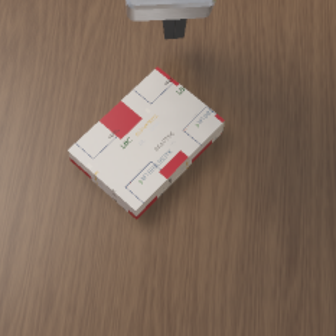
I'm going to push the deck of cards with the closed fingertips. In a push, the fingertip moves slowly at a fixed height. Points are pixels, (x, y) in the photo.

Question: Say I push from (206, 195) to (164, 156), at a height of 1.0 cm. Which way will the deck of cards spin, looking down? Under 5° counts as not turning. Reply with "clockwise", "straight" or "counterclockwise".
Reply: straight
